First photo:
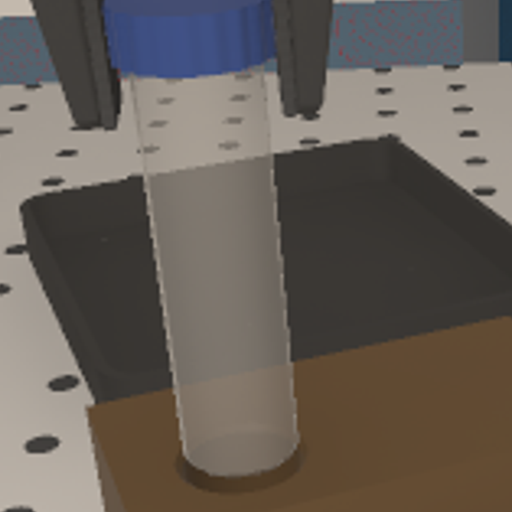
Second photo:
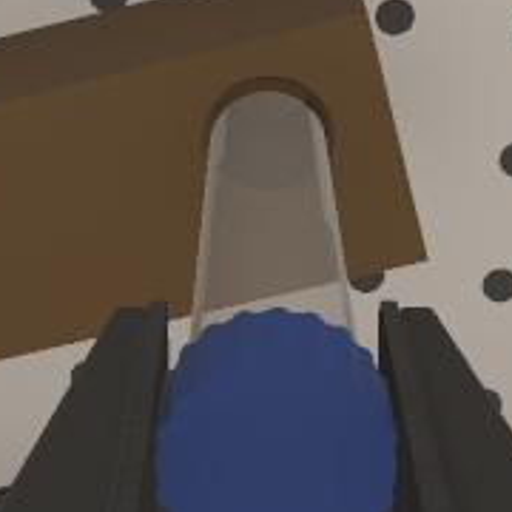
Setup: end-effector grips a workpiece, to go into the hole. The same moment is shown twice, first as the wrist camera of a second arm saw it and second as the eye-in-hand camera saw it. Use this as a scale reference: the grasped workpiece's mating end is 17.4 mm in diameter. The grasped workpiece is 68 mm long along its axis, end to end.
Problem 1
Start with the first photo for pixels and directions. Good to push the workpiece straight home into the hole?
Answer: Yes. It's lined up and straight, so push it straight in.
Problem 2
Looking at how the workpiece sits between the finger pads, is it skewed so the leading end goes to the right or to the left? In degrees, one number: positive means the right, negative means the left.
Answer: 0.0
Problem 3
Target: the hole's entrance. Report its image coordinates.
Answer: [241, 456]
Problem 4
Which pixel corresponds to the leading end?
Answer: [241, 449]
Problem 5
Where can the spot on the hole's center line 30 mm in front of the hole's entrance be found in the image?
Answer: [220, 277]
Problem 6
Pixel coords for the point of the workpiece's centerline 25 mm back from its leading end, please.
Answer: [224, 300]
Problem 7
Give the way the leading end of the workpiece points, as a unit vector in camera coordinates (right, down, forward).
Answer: [0.03, 0.86, 0.51]
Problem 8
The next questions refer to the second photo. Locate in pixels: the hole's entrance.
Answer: [268, 138]
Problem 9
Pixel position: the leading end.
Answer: [267, 142]
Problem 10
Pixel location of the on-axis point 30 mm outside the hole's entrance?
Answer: [271, 238]
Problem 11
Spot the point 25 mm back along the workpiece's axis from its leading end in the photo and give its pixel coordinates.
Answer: [269, 224]
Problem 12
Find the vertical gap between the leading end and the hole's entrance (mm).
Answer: 1
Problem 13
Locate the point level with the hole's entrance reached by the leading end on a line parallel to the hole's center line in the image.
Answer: [267, 139]
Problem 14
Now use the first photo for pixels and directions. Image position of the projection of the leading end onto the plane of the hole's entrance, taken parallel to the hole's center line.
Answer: [242, 456]
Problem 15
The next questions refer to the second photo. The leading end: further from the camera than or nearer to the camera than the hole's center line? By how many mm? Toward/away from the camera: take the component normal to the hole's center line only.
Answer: 0 mm
